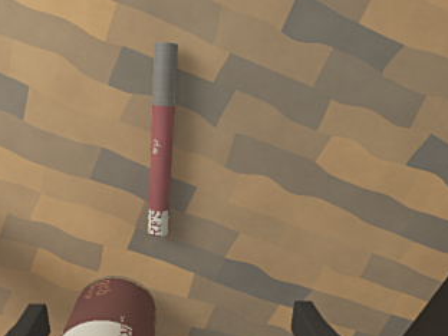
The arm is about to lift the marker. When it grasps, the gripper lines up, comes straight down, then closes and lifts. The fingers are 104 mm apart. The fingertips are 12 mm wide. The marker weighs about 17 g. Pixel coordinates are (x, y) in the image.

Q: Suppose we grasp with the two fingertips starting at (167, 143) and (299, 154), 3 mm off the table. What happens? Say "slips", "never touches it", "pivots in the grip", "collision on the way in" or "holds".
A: collision on the way in
